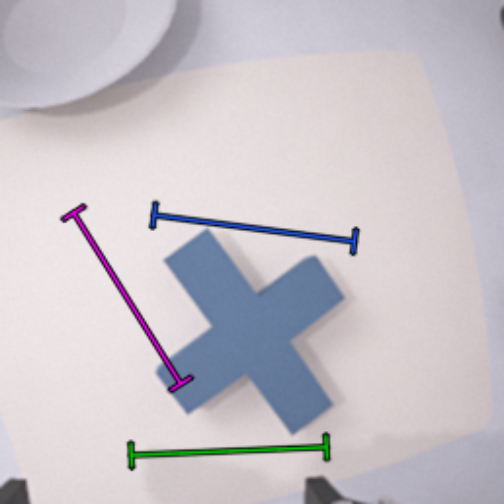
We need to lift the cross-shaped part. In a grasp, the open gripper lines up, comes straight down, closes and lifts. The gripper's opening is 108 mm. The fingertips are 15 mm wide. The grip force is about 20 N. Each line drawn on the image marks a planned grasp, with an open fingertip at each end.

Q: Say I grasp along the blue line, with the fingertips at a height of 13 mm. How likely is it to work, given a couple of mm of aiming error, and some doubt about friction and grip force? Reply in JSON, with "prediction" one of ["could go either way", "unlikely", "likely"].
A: {"prediction": "unlikely"}
